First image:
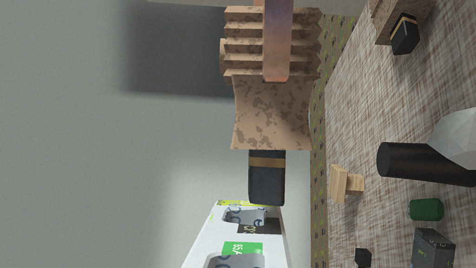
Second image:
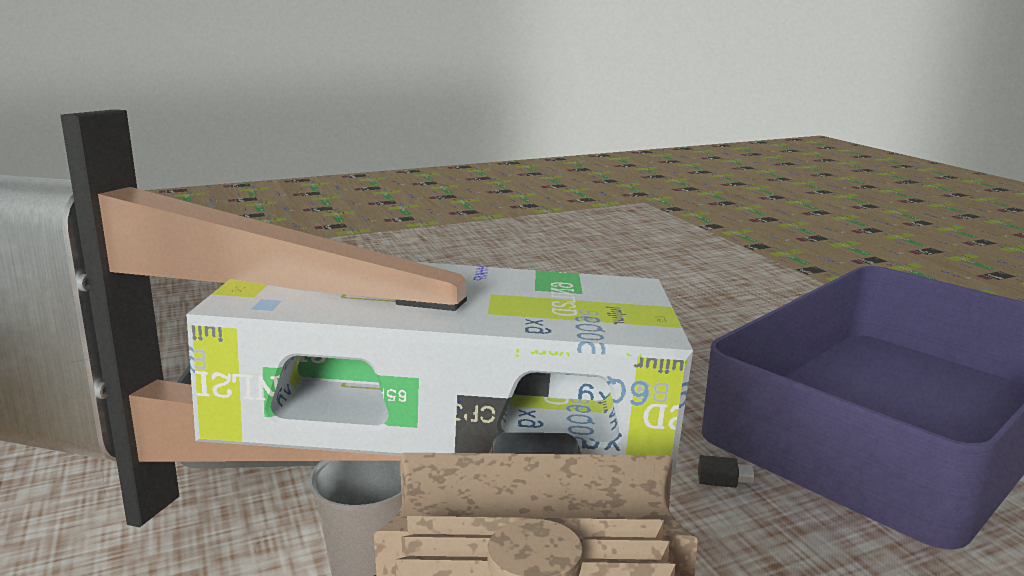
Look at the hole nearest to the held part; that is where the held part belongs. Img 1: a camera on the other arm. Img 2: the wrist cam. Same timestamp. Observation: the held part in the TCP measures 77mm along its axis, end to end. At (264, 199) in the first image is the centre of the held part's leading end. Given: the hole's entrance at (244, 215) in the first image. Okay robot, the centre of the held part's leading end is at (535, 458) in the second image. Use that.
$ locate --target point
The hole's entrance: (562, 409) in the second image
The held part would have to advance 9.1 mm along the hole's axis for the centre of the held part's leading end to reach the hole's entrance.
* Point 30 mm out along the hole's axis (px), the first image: (245, 149)
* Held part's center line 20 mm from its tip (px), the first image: (265, 153)
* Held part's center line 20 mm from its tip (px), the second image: (535, 505)
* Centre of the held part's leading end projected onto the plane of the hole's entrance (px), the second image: (535, 439)
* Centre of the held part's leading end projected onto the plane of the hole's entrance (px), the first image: (264, 219)

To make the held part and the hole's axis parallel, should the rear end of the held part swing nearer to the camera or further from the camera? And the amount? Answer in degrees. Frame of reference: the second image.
0.0°

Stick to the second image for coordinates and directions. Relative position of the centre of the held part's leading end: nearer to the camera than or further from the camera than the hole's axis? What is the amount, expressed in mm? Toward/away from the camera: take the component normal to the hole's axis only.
8 mm further

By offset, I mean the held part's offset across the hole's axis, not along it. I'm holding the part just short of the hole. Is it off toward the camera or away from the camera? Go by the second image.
It's off away from the camera.

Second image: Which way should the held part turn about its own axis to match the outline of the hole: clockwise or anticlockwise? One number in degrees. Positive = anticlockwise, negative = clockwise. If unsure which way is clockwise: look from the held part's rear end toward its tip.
-3.8

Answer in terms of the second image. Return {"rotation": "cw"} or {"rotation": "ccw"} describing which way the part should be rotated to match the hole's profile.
{"rotation": "cw"}

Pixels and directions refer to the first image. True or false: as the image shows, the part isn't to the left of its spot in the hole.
True

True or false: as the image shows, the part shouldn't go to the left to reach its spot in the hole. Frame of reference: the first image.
False
